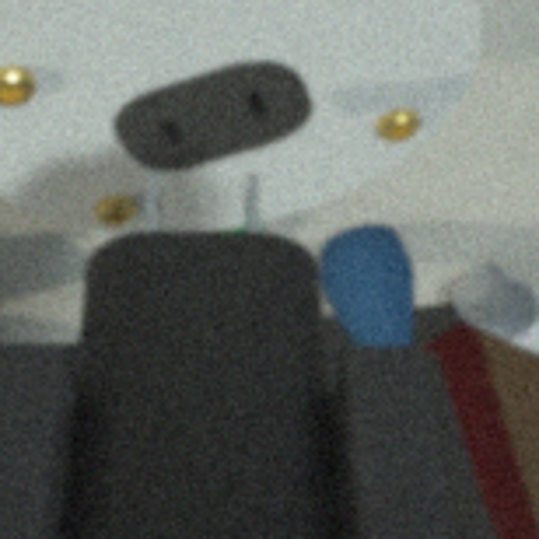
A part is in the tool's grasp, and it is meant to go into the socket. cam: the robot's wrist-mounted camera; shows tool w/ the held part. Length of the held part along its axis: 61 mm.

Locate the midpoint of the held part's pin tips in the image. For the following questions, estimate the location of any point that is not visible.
[202, 187]

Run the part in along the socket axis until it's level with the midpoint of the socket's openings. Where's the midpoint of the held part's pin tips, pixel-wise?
[187, 103]

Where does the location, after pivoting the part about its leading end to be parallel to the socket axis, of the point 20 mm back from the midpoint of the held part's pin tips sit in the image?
[228, 326]

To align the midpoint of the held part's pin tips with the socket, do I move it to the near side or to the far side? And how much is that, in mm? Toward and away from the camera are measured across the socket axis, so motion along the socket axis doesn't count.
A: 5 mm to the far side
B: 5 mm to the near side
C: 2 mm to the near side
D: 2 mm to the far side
A

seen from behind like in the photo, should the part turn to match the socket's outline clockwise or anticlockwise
anticlockwise

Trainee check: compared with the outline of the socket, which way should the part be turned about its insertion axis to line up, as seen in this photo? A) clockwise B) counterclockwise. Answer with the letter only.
B

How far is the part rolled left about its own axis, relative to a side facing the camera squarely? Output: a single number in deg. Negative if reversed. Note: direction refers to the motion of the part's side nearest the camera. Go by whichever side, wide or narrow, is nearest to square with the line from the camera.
0

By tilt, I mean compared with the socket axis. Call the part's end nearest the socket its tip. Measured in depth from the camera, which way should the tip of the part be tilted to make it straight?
Toward the camera

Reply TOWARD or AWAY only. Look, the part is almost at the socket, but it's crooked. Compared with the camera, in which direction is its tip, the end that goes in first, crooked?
AWAY

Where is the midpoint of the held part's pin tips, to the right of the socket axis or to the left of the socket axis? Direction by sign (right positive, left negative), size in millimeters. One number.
-3

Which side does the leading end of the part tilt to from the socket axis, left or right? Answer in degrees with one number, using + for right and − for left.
8
